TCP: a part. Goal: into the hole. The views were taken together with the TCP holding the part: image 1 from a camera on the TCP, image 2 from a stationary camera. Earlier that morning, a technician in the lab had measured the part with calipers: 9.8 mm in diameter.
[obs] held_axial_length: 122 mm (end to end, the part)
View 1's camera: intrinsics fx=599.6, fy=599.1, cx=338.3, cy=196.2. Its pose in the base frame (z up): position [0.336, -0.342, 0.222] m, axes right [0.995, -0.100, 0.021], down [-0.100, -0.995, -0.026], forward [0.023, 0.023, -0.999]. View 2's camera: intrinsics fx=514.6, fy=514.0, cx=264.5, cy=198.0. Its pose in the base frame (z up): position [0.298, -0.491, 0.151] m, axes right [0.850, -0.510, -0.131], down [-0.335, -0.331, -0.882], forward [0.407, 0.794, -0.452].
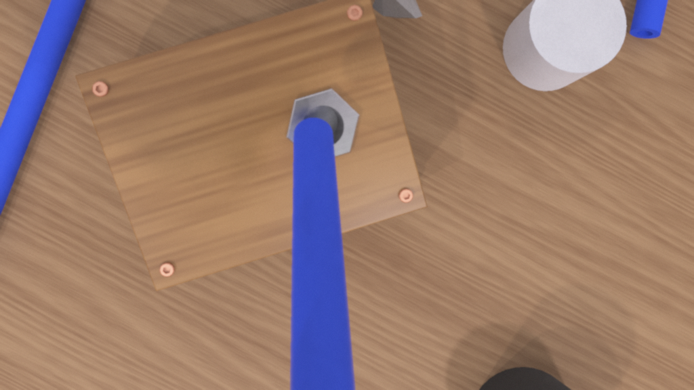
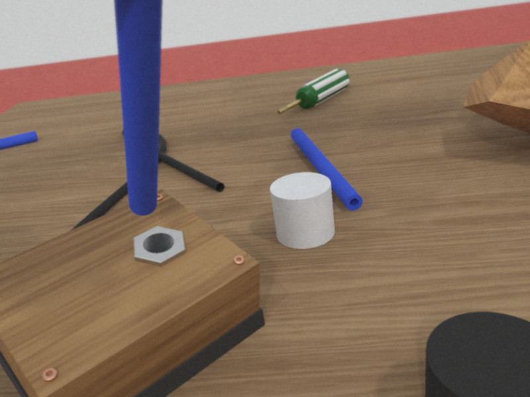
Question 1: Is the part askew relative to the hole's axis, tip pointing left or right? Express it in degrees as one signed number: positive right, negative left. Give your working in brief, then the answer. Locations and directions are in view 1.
Tip at [313, 134]
50 mm back along its center line: [318, 275]
If it were straight, that would be at [325, 155]
The difference has a component of 5.5 px left
At about 5.66 px/mm, that's 5.5 / 5.66 = 1.0 mm
Its back end leans asin(1.0 / 50) = 1° that way, so its tip points right
Final answer: 1
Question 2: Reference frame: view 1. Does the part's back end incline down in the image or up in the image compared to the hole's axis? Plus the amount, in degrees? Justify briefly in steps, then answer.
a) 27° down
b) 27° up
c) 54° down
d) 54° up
Tip at [313, 134]
50 mm back along its center line: [318, 275]
If it were straight, that would be at [325, 155]
The difference has a component of 125.7 px down in the image
At about 5.54 px/mm, that's 125.7 / 5.54 = 22.7 mm
Its back end leans asin(22.7 / 50) = 27° that way, so its tip points up in the image
Final answer: a
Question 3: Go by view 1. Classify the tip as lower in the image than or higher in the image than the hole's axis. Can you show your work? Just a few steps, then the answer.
Tip at [313, 134], hole at [323, 126]
Gap along the axis ≈ 20.6 mm
Pushed straight in, it lands at [310, 129]
Its miss has a component of 3.0 px down in the image
Scale that way ≈ 3.53 px/mm
Offset = 3.0 / 3.53 = 0.8 mm
Final answer: lower
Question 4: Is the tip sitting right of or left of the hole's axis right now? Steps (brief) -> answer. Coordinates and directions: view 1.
Tip at [313, 134], hole at [323, 126]
Gap along the axis ≈ 20.6 mm
Pushed straight in, it lands at [310, 129]
Its miss has a component of 12.8 px left
Scale that way ≈ 3.51 px/mm
Offset = 12.8 / 3.51 = 3.6 mm
Final answer: left
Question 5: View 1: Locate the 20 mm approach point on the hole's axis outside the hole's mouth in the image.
[327, 131]
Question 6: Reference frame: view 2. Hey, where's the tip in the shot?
[143, 203]
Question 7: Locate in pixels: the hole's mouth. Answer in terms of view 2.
[158, 242]
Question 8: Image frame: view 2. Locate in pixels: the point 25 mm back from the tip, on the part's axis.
[142, 166]
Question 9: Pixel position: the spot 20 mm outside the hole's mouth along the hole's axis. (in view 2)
[152, 201]
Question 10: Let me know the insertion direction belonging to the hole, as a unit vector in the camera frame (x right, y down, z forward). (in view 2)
[-0.01, 0.81, 0.59]
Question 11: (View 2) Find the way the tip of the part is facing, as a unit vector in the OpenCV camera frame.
[-0.19, 0.48, 0.86]
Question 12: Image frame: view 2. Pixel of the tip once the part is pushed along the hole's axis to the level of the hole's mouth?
[150, 246]
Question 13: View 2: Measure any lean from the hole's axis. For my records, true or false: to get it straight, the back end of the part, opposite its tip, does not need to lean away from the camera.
False
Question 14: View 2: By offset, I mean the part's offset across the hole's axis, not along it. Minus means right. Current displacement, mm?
3.4 mm
